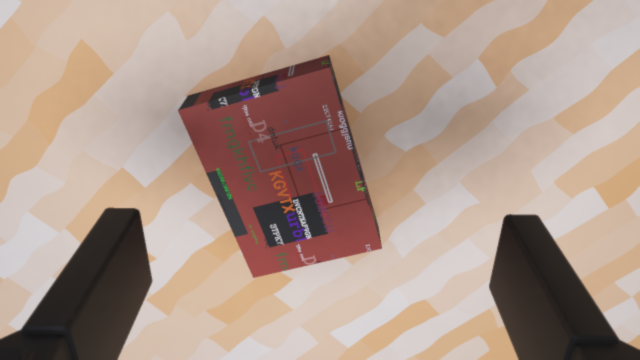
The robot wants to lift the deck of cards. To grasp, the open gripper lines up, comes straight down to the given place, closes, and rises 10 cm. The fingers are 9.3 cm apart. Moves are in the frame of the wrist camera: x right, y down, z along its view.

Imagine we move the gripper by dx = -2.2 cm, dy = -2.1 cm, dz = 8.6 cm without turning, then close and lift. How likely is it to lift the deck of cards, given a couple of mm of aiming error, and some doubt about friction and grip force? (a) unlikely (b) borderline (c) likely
c

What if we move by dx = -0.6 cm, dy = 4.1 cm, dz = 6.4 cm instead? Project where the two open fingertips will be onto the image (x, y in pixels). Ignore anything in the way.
(187, 331) and (425, 335)

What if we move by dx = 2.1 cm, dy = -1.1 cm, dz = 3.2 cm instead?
(242, 201) and (526, 206)

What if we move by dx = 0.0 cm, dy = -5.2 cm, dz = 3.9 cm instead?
(185, 81) and (456, 85)

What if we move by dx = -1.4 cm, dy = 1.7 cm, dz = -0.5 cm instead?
(88, 315) and (449, 321)

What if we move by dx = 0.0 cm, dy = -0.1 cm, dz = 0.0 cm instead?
(147, 242) and (495, 247)

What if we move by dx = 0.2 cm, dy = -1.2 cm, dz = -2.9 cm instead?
(111, 209) and (553, 216)

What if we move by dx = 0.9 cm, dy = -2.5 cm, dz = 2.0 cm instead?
(196, 157) and (501, 162)

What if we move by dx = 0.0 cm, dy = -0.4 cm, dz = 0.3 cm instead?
(151, 229) and (491, 235)
